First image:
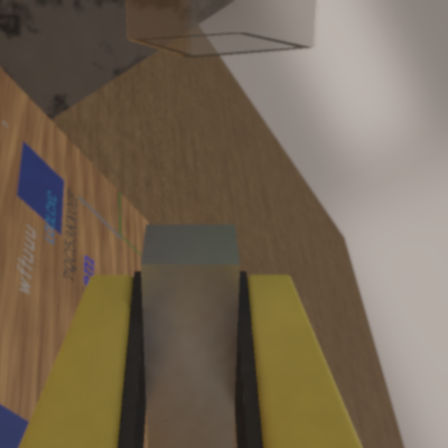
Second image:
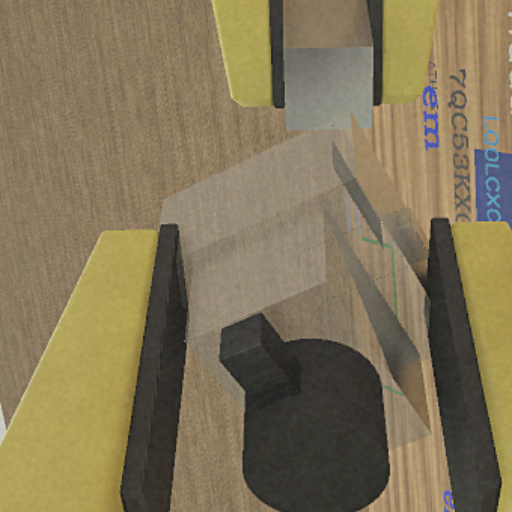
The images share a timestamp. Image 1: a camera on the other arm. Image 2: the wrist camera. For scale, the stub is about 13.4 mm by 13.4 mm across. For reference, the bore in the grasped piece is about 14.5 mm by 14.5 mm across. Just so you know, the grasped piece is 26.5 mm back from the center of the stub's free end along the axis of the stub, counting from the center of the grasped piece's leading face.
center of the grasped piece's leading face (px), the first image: (218, 43)
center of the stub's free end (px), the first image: (190, 243)
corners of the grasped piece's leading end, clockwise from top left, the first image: (124, 39), (243, 31), (319, 48), (187, 58)
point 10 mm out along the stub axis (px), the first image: (190, 176)
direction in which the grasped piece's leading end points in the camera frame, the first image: [0.00, 0.88, 0.48]
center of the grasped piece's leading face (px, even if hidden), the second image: (308, 202)
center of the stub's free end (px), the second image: (328, 89)
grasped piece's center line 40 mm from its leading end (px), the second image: (314, 422)
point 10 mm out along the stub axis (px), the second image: (330, 120)
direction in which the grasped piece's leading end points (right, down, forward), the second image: [-0.02, -0.67, 0.74]
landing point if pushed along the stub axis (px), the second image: (305, 111)
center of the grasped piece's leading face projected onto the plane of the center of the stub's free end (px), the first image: (214, 233)
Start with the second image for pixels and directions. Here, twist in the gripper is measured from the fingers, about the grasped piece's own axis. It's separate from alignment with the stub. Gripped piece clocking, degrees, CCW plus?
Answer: +27°
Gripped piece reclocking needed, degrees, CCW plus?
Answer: -27°
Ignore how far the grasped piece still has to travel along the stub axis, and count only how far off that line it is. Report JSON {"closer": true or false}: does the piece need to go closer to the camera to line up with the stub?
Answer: {"closer": true}
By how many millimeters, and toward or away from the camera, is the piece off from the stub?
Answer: 3 mm away from the camera.
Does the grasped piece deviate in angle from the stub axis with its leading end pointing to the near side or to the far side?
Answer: near side
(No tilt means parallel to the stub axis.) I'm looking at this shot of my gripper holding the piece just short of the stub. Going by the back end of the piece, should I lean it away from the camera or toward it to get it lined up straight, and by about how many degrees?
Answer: Toward the camera, 3°
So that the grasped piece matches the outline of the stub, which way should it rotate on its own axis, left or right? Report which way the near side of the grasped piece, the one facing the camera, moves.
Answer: right
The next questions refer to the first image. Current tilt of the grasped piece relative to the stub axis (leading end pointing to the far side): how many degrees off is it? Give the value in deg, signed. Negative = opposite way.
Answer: -3
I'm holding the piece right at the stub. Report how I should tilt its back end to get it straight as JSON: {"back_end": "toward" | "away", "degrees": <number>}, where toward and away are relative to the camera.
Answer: {"back_end": "toward", "degrees": 3}
